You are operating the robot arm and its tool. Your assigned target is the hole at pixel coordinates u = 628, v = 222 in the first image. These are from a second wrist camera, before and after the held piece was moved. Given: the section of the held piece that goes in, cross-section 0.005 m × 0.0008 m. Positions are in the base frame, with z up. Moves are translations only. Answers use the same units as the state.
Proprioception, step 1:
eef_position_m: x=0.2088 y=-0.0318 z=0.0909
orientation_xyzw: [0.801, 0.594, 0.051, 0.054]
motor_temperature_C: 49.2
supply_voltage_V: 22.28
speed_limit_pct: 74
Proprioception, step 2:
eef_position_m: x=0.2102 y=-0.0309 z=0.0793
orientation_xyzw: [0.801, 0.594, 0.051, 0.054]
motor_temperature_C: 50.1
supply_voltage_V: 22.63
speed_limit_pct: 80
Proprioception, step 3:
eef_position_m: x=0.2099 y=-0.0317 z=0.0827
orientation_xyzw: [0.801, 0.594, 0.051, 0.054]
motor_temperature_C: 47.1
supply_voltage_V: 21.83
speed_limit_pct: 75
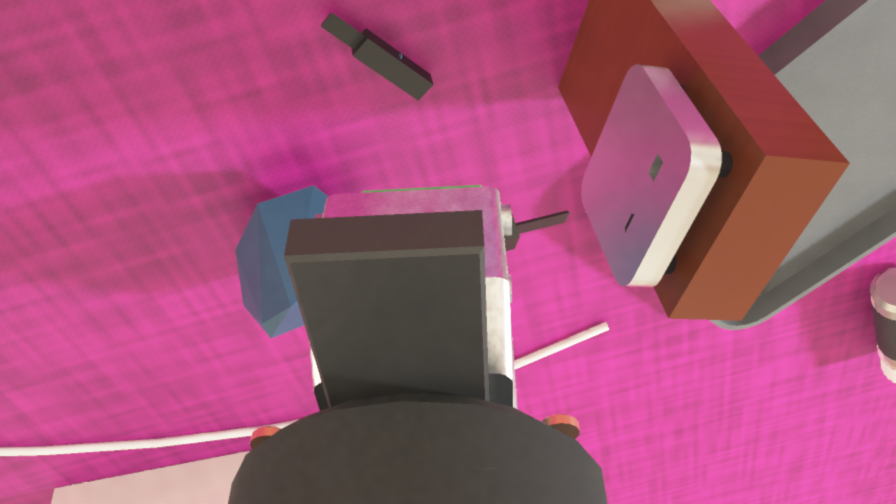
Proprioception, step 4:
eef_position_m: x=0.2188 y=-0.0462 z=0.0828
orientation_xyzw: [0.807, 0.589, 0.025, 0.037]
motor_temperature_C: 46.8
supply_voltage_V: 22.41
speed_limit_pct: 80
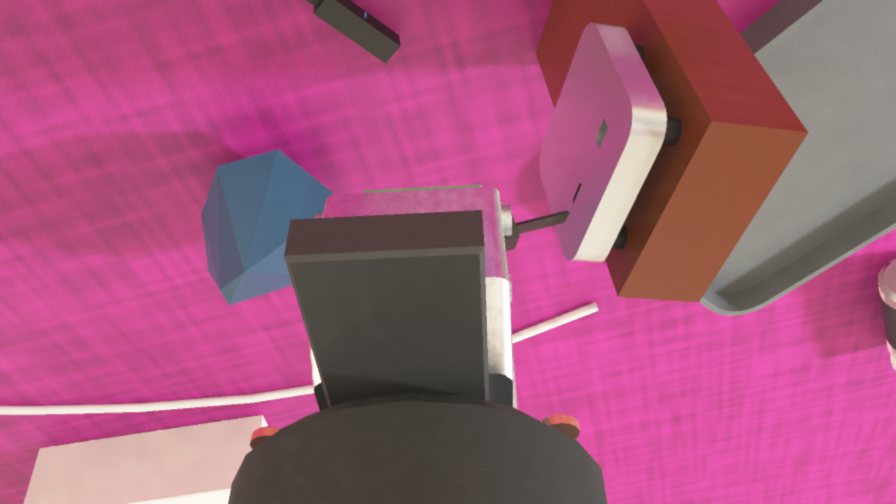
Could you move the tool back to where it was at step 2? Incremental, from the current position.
x=-0.0086 y=0.0153 z=-0.0035
